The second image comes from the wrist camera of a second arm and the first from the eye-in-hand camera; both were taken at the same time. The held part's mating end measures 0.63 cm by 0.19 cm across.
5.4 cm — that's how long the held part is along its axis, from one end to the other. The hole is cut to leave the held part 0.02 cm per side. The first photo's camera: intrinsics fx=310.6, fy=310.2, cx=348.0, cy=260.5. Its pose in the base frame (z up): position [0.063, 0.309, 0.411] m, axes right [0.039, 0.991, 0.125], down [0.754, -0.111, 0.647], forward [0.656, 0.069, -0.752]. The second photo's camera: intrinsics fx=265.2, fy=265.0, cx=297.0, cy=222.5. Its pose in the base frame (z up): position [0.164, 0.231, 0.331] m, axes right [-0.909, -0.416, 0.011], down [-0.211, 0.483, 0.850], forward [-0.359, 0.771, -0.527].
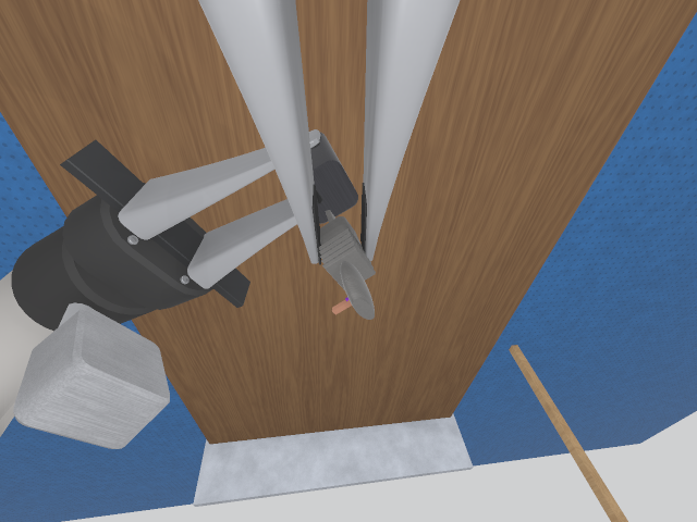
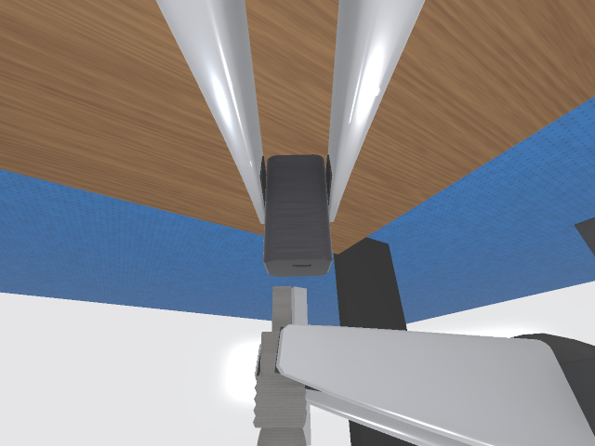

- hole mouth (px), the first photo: (317, 196)
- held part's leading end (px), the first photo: (330, 215)
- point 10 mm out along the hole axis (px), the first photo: (320, 207)
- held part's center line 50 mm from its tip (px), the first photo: (360, 298)
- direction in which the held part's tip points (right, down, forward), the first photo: [-0.21, -0.59, 0.78]
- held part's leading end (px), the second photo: (282, 286)
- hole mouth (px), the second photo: (301, 265)
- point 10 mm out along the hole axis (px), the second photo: (302, 295)
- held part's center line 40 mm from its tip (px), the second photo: (281, 433)
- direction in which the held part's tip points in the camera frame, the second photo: [-0.02, -0.90, 0.44]
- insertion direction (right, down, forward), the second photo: [-0.02, -0.90, 0.44]
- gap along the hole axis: 6.7 mm
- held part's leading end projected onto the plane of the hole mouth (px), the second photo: (282, 267)
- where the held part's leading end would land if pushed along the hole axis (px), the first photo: (328, 207)
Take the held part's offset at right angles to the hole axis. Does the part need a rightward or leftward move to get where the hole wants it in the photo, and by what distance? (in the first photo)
Leftward, 3.0 mm
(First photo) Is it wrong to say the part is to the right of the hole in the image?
No
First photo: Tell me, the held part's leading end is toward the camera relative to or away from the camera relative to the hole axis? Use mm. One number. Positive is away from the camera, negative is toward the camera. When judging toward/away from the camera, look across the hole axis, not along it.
+6.3
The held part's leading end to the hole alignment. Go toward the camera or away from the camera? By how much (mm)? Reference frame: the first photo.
toward, 6.3 mm
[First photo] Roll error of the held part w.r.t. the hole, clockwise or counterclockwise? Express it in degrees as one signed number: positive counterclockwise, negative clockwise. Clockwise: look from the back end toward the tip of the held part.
+3
